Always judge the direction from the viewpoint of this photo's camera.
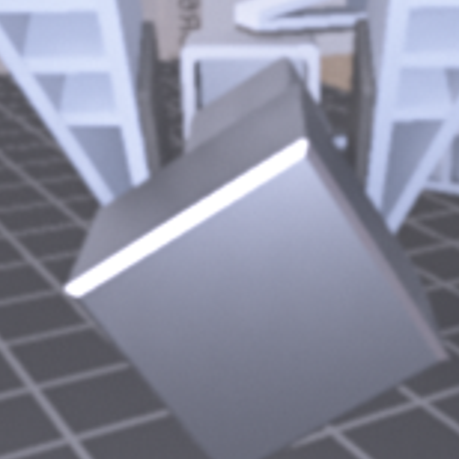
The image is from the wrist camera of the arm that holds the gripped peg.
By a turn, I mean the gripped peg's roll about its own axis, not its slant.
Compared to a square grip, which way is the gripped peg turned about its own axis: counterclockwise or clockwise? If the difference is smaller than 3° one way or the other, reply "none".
counterclockwise
